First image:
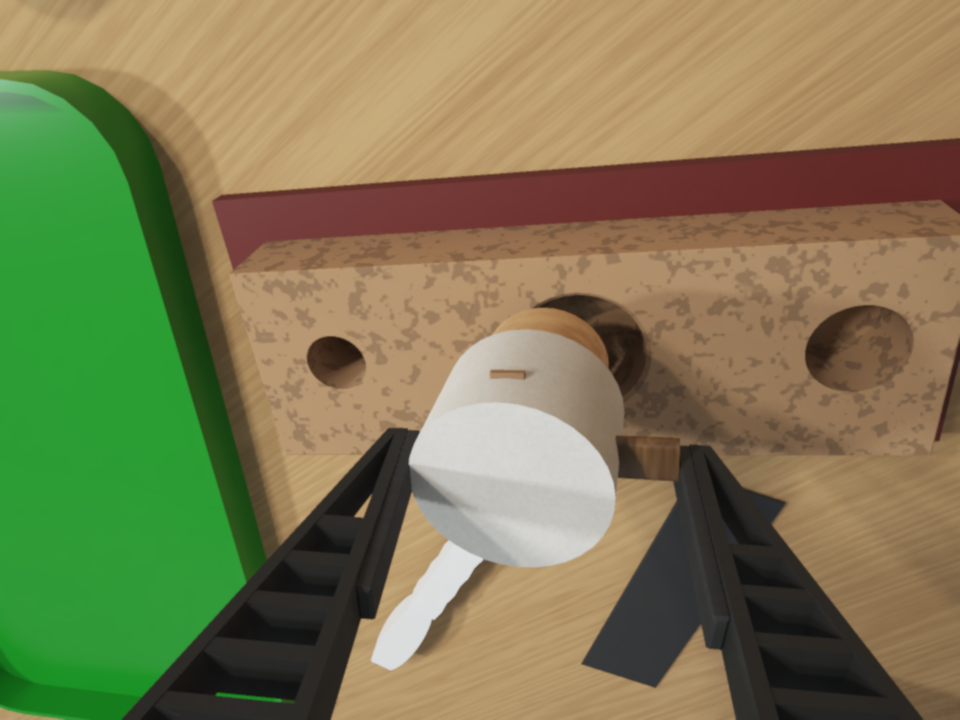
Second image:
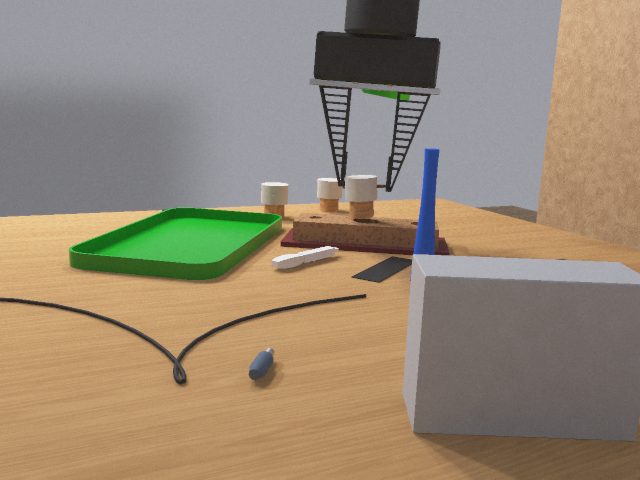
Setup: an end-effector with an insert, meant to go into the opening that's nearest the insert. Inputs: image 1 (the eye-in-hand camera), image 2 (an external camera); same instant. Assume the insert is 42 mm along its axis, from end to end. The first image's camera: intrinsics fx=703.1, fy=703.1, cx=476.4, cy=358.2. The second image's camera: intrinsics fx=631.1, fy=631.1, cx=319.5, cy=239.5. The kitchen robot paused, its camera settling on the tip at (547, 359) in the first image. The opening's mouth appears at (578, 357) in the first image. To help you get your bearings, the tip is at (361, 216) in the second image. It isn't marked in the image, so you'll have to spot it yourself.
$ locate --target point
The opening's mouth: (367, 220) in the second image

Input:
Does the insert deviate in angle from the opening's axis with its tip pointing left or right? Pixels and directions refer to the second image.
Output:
right
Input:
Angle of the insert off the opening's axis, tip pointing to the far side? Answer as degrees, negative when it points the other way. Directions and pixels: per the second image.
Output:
0
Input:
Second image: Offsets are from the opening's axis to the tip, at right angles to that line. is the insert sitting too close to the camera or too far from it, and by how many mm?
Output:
too far from the camera, 1.8 mm
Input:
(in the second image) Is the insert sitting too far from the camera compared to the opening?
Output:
Yes
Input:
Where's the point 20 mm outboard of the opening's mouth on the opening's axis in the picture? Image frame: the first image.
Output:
(575, 408)
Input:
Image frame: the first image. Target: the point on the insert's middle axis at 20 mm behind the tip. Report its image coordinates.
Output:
(531, 412)
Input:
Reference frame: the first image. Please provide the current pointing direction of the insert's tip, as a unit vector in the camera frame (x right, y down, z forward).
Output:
[0.23, -0.50, 0.84]
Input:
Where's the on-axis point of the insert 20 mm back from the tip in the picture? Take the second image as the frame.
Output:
(361, 198)
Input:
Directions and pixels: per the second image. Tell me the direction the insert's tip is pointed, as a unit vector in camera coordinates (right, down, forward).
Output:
[0.04, 0.98, 0.21]
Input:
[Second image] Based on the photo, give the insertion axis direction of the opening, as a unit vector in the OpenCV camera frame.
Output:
[-0.04, 0.97, 0.22]
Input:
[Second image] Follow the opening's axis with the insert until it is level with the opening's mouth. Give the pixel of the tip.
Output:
(361, 220)
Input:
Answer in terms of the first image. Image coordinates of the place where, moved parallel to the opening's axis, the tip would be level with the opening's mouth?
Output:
(548, 351)
